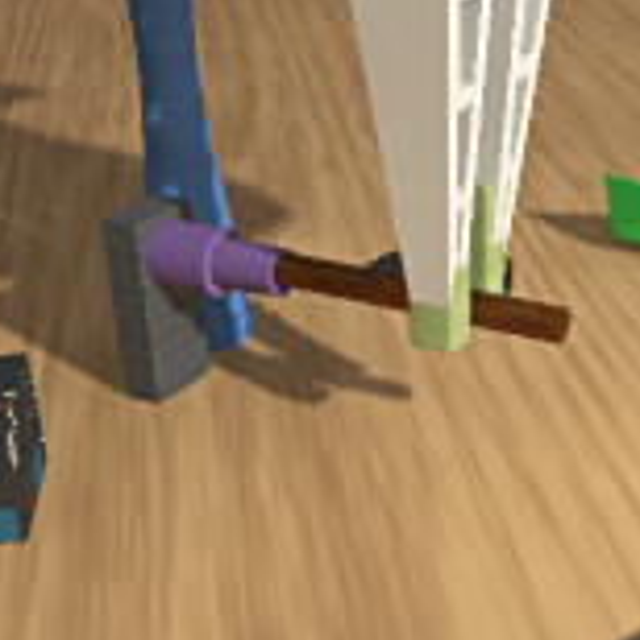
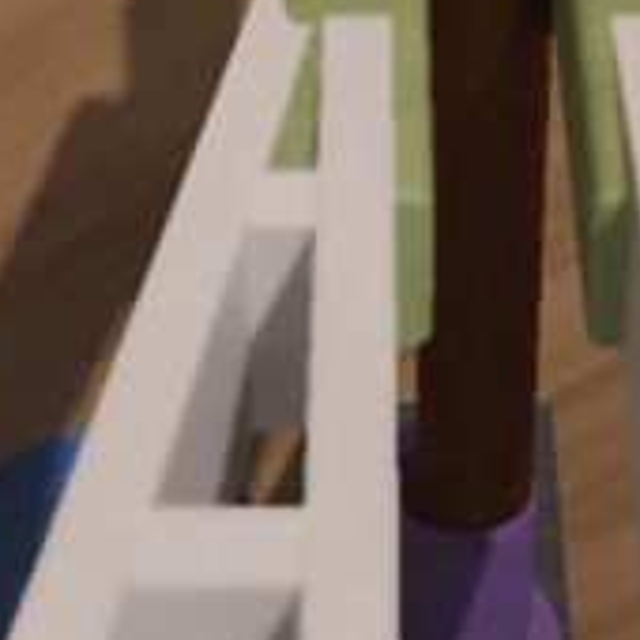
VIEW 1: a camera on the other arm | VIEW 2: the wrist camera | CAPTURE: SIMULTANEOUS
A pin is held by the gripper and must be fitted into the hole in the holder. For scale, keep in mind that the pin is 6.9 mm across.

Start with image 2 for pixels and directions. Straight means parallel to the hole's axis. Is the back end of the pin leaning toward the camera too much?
No
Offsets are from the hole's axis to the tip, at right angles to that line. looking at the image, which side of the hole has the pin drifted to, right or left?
right
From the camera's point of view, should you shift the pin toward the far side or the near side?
The far side
